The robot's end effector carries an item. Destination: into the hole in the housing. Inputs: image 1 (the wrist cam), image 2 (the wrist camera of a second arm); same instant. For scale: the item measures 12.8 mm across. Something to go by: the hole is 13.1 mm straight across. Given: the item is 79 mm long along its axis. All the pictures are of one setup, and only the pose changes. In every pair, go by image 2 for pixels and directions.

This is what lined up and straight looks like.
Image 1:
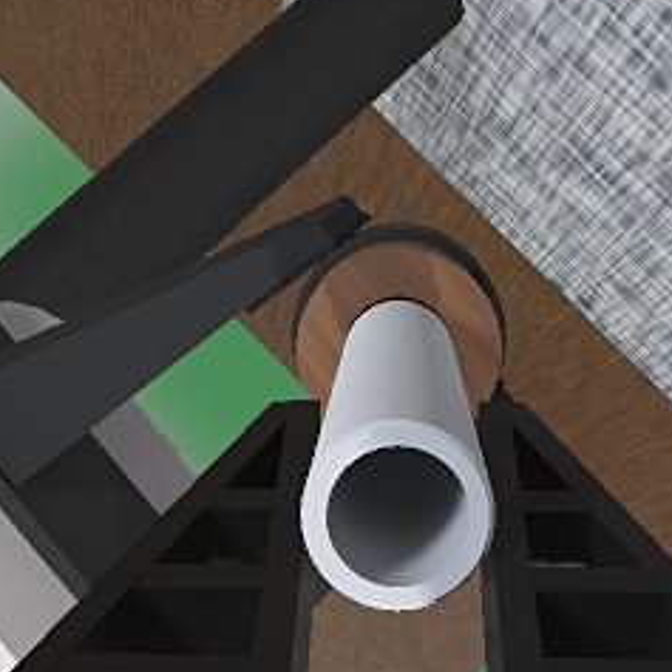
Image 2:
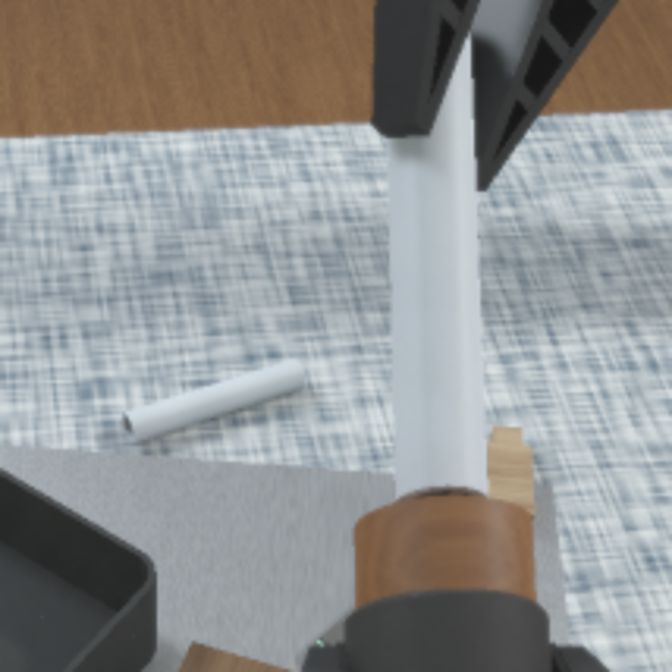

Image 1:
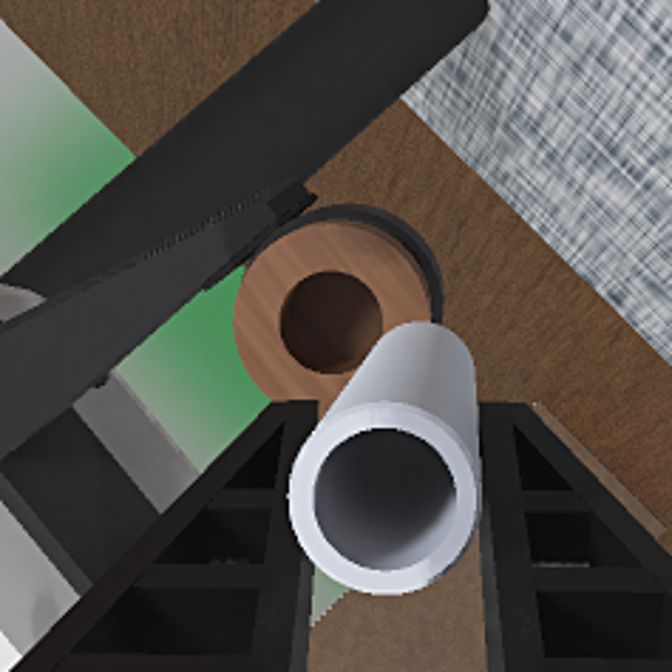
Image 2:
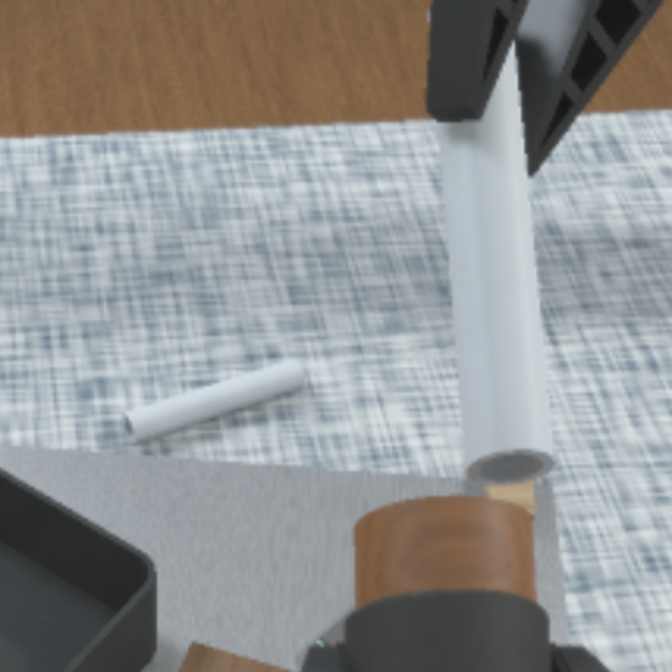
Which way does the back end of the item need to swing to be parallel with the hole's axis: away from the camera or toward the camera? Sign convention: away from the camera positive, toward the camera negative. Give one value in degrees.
-1
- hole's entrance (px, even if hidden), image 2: (442, 527)

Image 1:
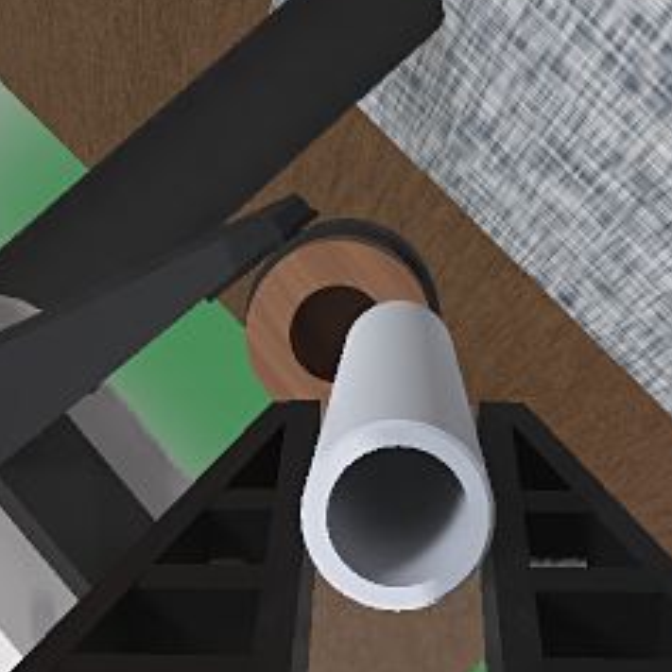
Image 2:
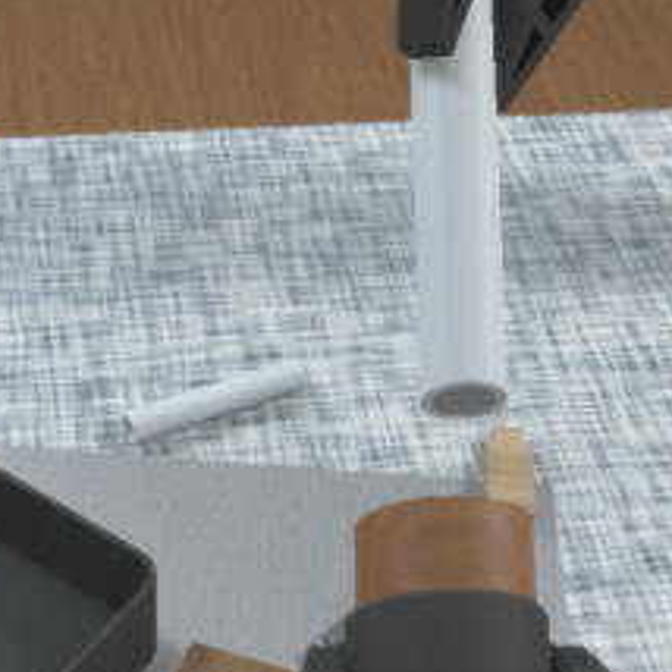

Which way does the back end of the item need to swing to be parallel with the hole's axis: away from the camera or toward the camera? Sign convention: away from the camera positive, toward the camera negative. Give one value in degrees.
0
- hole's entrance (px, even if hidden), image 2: (442, 527)

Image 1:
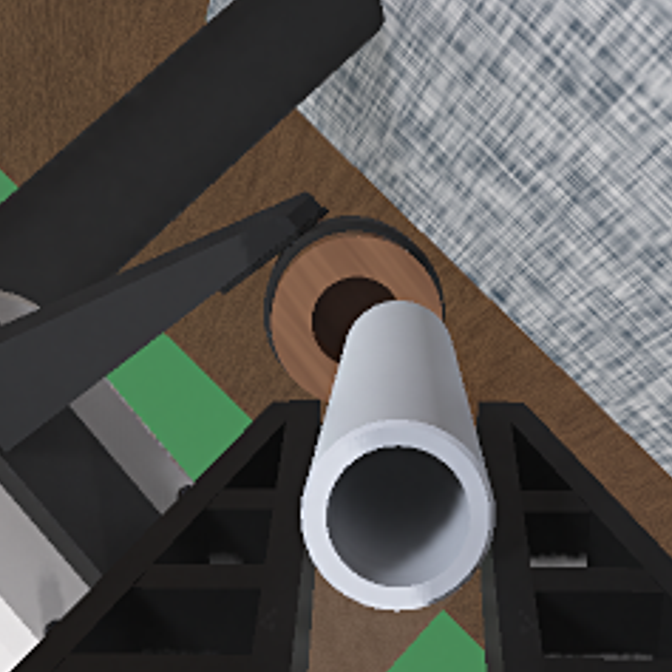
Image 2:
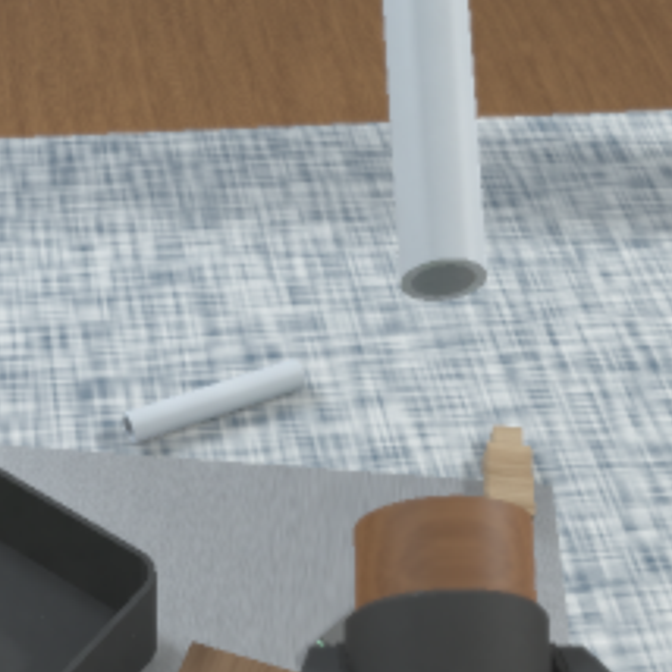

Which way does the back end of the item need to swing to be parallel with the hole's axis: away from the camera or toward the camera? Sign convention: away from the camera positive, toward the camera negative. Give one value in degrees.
3
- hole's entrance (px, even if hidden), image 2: (442, 527)

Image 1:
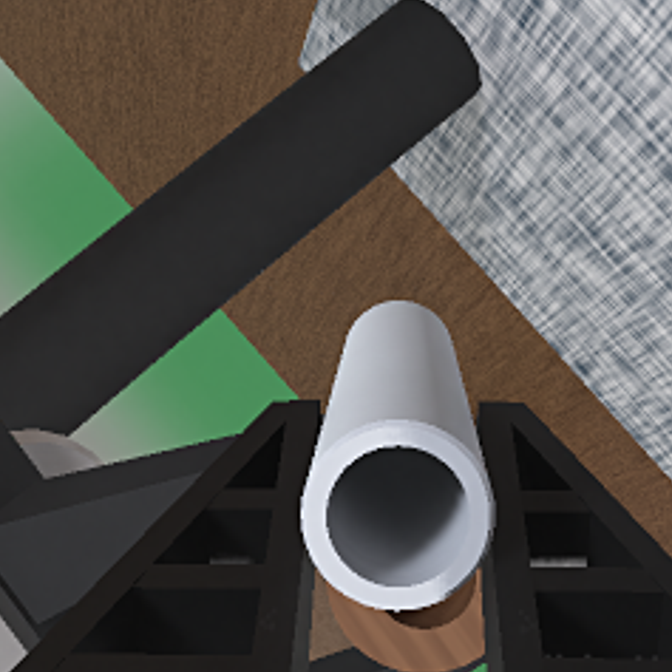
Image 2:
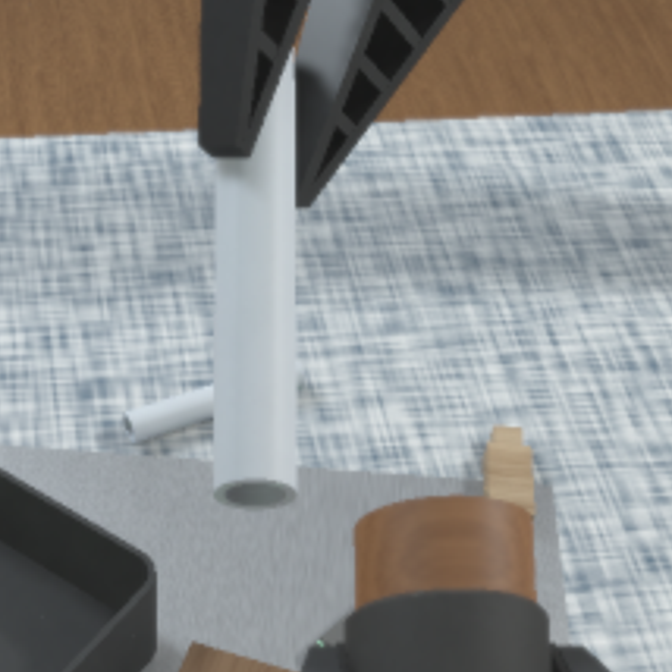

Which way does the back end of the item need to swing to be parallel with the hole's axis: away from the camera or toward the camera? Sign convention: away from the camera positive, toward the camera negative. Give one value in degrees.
0
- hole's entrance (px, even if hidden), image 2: (442, 527)
